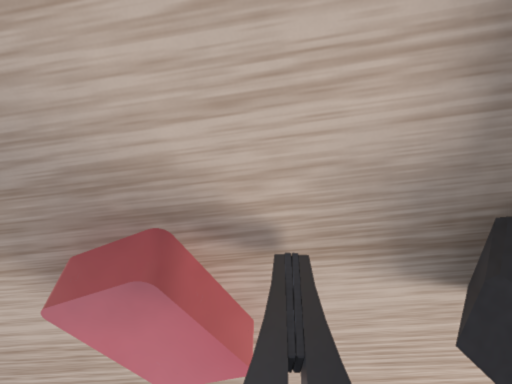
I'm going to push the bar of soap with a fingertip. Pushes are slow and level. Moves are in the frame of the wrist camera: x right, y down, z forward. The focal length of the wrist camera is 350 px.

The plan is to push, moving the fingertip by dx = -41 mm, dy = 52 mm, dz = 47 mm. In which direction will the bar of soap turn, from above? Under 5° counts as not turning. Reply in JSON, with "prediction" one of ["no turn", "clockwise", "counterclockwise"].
{"prediction": "clockwise"}
